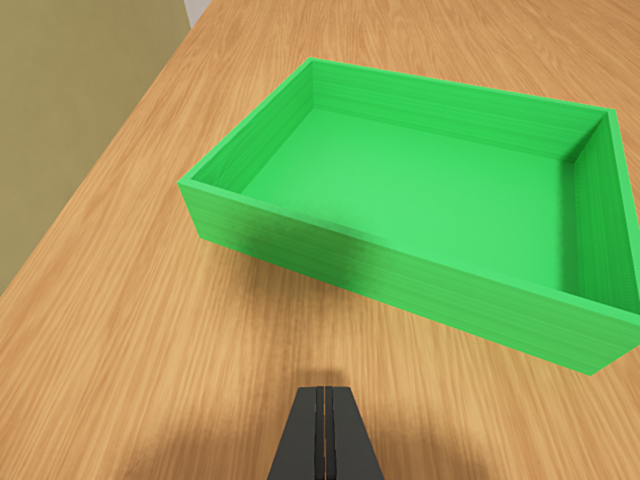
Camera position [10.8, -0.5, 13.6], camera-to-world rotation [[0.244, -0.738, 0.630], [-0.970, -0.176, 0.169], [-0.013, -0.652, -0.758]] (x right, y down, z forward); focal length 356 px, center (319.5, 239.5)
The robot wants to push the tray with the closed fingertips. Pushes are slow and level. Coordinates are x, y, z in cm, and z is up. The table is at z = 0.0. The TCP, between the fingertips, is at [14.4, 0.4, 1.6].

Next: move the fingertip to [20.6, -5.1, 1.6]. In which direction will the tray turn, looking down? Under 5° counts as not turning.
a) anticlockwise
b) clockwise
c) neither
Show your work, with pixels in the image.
The push goes from [324, 392] to [490, 274].
In the image, it goes mostly right.
The center of mass is at [408, 183]. Projected to the push's height, it's at [410, 176].
The push's line passes below the center of mass.
Pushing right, below the center of mass, turns it counterclockwise.
Answer: a

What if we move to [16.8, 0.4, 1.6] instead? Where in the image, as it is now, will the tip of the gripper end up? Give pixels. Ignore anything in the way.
[339, 328]

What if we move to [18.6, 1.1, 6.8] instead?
[333, 184]

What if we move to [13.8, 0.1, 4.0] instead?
[328, 391]
